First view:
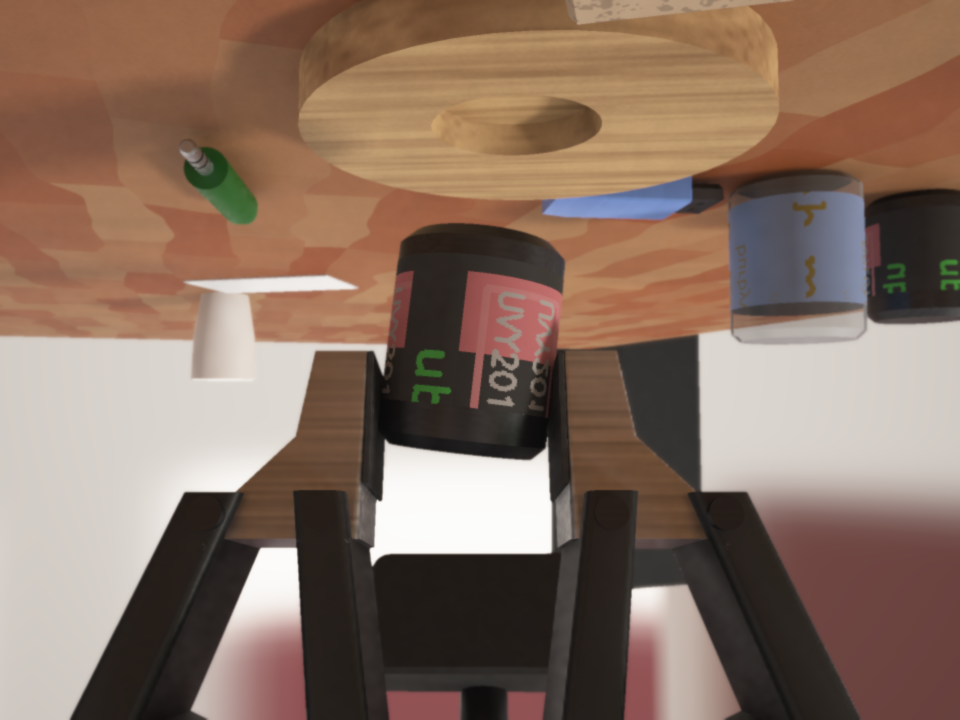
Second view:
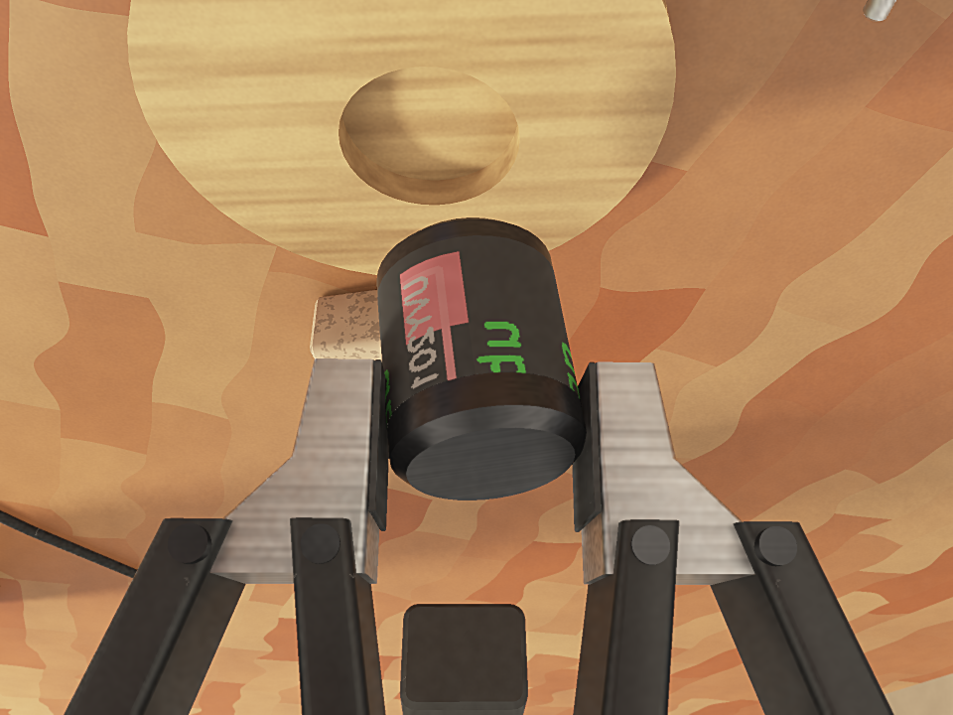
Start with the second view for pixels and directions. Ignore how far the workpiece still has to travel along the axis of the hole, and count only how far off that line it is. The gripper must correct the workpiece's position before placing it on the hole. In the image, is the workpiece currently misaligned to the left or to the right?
To the right

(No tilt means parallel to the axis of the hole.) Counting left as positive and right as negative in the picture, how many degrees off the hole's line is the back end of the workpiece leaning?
-6.6°

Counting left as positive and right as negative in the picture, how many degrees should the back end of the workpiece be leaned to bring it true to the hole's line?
6.6°

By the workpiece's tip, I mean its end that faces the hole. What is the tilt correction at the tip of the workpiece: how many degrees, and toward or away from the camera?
1.9° away from the camera

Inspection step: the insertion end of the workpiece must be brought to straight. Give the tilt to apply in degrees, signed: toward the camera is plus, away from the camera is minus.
-1.9°

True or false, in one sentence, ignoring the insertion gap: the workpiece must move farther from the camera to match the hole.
False, it must not move farther from the camera.
